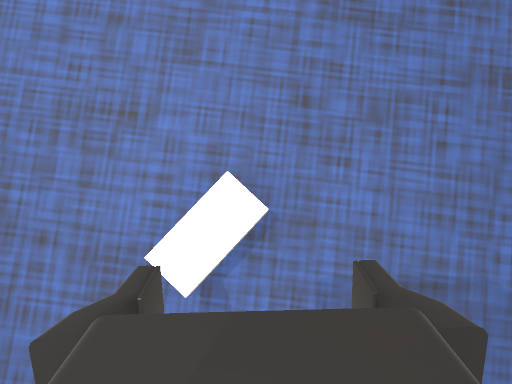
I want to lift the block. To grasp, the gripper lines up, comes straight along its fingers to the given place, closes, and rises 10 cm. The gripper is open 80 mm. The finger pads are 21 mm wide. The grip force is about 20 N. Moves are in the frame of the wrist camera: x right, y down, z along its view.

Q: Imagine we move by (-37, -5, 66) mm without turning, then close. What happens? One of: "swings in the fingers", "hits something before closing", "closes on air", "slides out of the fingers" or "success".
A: success

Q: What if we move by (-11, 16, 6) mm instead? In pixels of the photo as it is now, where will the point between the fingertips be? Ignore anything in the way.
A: (231, 320)

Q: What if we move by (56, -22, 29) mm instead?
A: (368, 228)
